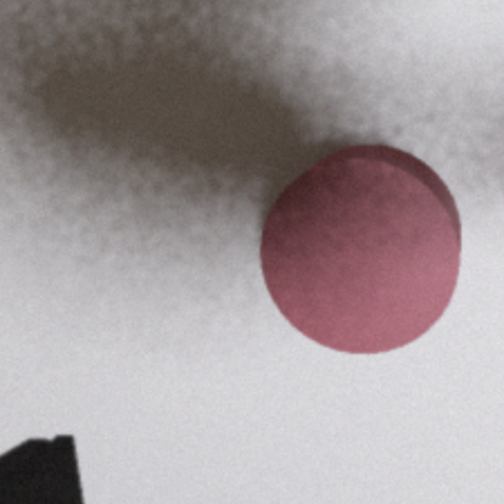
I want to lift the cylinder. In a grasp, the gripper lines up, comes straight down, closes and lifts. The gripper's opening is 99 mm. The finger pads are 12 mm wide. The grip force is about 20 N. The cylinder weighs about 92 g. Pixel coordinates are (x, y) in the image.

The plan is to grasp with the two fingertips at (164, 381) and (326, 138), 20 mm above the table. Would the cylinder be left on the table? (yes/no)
yes
